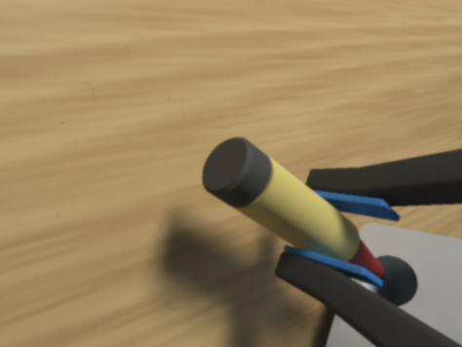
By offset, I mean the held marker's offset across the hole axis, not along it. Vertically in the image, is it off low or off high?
Low
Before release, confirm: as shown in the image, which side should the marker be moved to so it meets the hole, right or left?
Left
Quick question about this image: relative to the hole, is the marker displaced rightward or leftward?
It's displaced rightward.
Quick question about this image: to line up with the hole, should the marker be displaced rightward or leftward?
It should be displaced leftward.
